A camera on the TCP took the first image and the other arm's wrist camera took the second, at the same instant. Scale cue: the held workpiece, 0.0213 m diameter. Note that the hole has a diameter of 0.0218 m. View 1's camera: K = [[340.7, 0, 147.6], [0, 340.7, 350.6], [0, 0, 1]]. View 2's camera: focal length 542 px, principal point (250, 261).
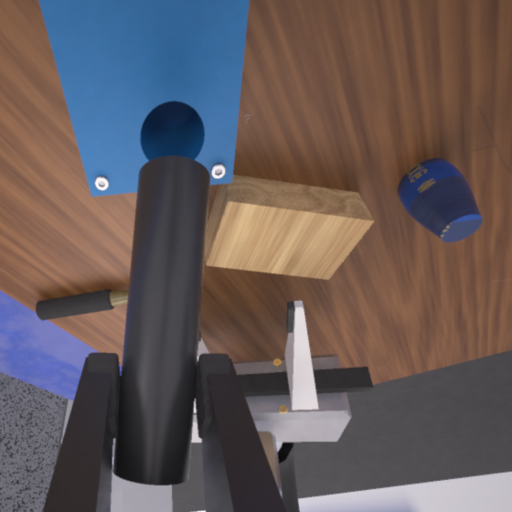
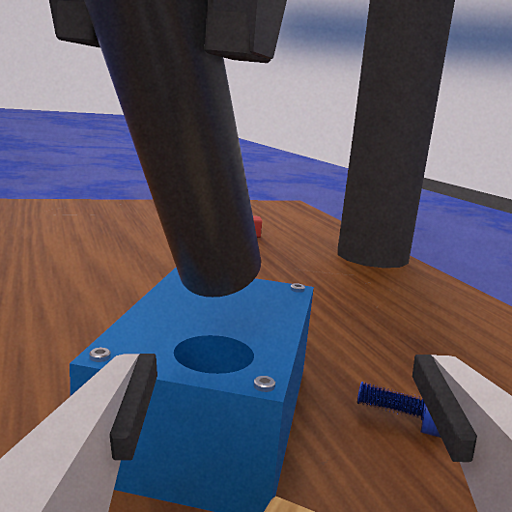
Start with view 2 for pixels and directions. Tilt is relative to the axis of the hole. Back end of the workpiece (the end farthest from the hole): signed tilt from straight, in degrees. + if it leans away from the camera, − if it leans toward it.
-27.0°
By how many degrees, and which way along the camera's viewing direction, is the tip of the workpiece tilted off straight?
27.0° away from the camera
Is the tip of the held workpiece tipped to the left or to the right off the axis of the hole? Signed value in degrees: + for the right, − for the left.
+13.3
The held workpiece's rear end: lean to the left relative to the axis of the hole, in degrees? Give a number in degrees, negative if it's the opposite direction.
+13.3
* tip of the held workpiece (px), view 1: (174, 179)
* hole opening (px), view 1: (172, 138)
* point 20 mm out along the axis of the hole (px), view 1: (173, 170)
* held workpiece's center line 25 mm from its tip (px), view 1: (167, 260)
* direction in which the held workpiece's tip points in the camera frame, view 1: [0.08, -0.99, 0.07]
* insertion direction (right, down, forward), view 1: [0.02, -0.83, 0.56]
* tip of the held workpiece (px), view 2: (220, 265)
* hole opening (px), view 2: (214, 353)
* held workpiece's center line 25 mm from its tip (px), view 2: (199, 188)
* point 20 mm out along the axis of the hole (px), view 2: (218, 283)
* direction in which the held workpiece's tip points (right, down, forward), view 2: [0.14, 0.70, 0.70]
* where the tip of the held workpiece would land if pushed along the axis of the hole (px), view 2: (214, 353)
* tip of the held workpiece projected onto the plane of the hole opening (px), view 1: (172, 138)
